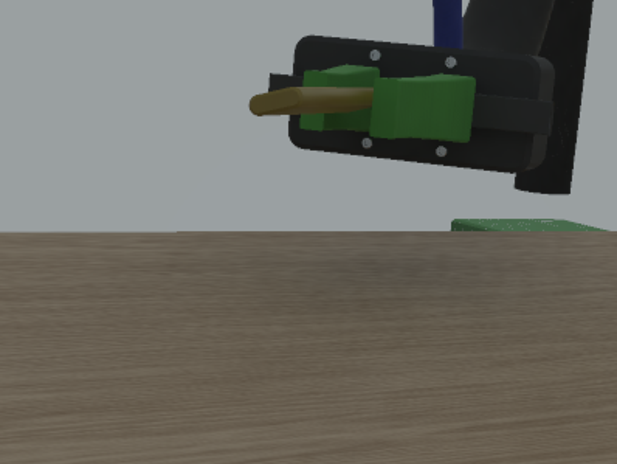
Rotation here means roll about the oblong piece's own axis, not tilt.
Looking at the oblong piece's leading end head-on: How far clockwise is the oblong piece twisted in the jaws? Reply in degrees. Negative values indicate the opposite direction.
-17
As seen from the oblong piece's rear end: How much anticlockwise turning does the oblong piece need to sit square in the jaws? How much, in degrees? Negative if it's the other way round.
+17
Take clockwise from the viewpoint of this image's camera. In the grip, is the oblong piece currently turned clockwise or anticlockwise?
anticlockwise
